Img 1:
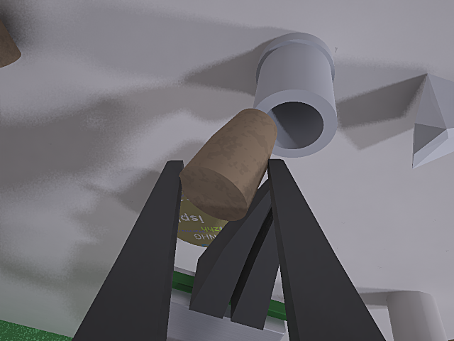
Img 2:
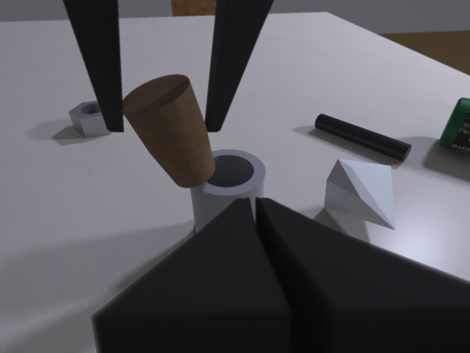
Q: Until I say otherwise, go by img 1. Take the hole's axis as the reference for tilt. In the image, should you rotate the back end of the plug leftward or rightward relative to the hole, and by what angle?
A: Rightward, 16°
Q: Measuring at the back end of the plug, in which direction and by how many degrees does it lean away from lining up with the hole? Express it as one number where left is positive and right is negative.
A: +16°
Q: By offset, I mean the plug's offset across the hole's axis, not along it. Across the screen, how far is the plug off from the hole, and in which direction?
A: 16.6 mm to the left
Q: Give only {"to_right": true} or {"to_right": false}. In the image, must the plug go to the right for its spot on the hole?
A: {"to_right": true}
